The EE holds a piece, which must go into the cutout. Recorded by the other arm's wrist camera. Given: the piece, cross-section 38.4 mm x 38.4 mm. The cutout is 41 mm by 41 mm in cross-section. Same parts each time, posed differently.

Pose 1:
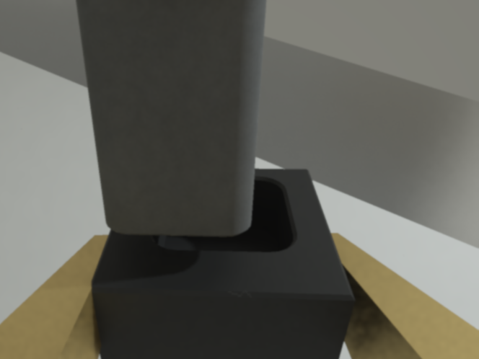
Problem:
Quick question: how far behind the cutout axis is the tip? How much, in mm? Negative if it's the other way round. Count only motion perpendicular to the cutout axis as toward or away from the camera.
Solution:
-8.2

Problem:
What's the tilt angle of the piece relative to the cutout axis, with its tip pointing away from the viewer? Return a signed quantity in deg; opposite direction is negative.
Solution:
-3

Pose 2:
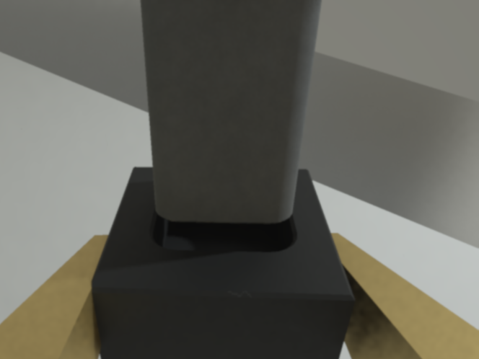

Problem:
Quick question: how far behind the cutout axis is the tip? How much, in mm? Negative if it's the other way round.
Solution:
0.0

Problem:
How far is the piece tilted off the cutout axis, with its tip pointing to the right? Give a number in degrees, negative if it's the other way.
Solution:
0

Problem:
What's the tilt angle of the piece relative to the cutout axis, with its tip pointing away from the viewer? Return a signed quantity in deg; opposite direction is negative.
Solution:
0
